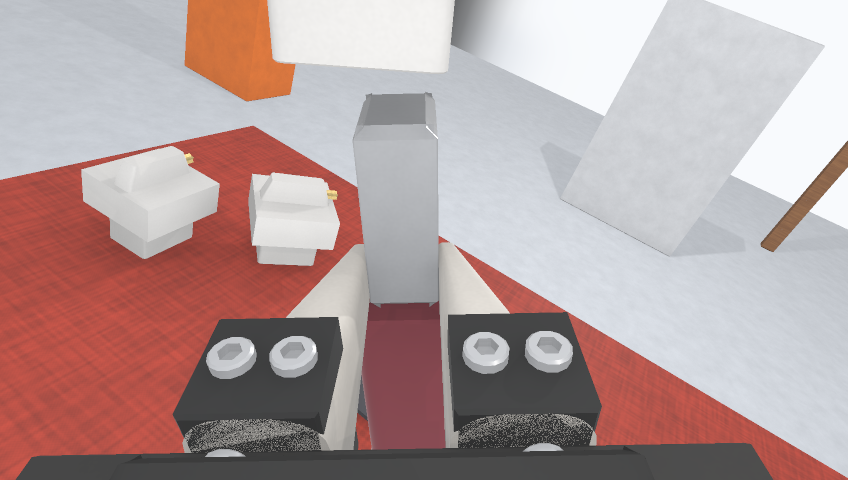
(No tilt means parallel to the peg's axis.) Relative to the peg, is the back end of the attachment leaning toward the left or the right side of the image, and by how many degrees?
Toward the right side, 5 degrees
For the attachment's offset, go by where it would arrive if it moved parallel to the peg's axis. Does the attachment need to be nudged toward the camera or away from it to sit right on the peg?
Toward it
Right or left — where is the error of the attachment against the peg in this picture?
Left
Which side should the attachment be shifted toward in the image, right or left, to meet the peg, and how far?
Right, 4 mm
